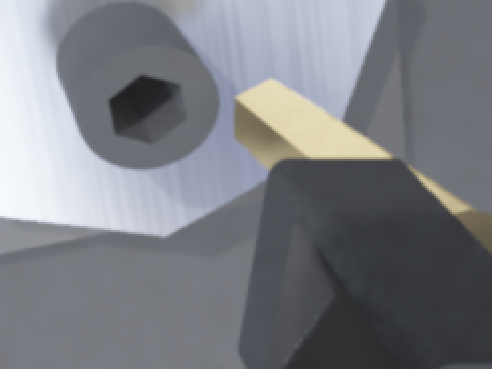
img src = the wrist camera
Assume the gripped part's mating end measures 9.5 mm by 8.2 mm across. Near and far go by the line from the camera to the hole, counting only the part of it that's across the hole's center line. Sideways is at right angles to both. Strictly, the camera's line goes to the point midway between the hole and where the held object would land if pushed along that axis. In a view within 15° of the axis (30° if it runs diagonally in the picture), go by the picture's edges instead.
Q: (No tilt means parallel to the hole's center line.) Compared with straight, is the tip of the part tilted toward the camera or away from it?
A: The tip is tilted 15° away from the camera.
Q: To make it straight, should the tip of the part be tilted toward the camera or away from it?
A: The tip should be tilted 15° toward the camera.
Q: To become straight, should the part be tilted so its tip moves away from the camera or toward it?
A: It should be tilted so its tip moves toward the camera.
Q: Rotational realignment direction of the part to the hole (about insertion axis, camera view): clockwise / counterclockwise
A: counterclockwise
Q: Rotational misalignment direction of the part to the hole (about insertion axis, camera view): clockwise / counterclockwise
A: clockwise
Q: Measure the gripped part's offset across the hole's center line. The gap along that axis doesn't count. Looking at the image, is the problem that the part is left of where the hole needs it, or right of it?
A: It's right of it.
